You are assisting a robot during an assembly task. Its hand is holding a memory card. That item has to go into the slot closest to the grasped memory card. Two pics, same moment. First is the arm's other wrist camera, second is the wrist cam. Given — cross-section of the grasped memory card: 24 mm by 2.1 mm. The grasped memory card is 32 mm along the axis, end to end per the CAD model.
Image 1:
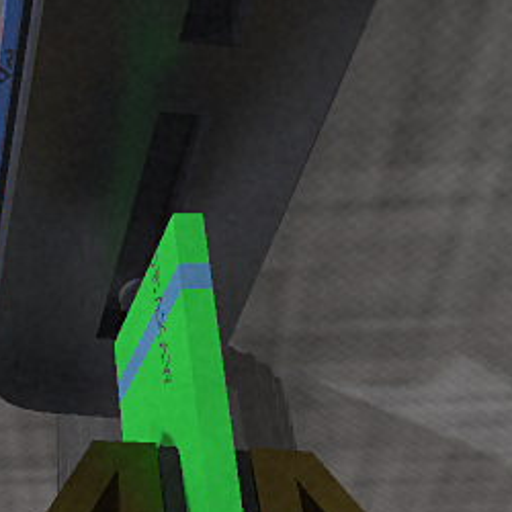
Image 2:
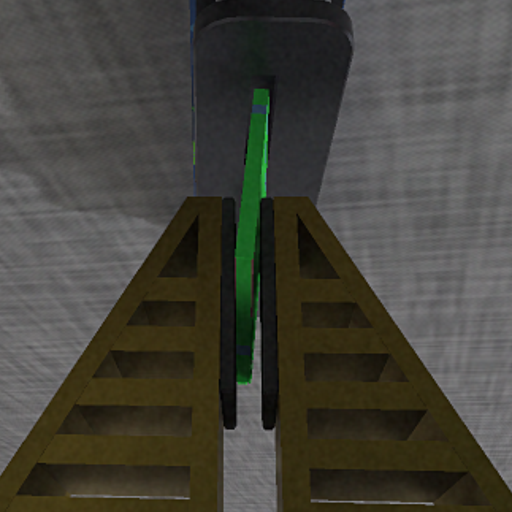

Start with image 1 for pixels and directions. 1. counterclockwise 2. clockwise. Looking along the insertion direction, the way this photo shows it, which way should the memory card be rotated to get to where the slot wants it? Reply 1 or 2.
2
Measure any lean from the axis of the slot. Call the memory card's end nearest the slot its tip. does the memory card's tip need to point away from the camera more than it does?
yes
